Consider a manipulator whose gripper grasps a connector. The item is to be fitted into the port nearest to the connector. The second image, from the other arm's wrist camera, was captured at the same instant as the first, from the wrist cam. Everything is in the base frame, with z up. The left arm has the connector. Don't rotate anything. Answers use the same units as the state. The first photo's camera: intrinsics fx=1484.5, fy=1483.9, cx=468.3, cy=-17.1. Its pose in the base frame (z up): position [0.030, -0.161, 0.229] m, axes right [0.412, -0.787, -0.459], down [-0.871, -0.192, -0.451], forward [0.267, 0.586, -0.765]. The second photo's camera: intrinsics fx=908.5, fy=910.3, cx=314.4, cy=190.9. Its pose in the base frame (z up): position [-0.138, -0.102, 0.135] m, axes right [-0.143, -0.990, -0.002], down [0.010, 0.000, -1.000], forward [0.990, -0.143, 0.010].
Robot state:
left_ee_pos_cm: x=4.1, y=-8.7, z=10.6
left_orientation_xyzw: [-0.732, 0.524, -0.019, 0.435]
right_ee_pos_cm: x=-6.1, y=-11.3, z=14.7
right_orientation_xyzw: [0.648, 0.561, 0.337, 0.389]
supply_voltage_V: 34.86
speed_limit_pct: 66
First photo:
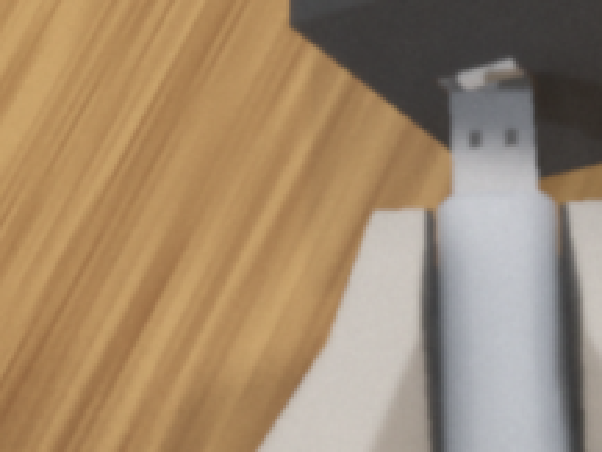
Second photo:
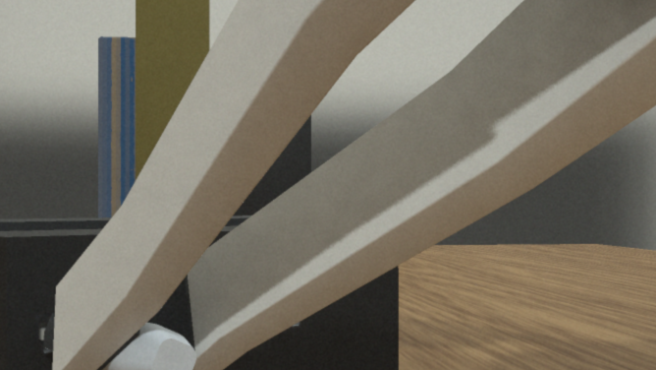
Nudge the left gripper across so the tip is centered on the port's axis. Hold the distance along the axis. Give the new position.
x=4.1, y=-8.7, z=10.6
